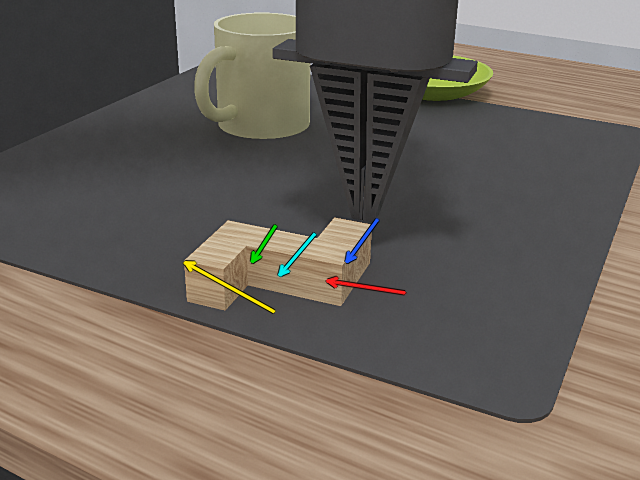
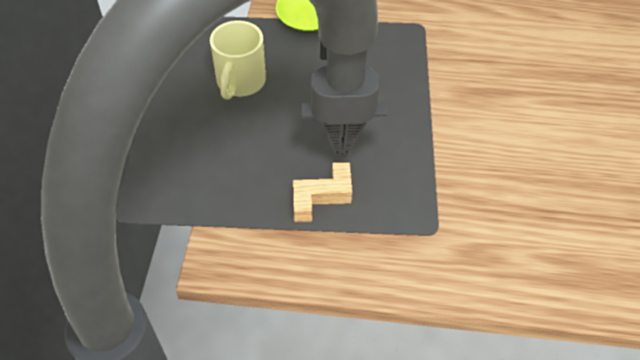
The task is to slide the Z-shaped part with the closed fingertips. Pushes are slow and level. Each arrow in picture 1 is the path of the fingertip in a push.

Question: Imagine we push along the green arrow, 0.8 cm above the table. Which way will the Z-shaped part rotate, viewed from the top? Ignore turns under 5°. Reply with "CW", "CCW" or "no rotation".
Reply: CCW
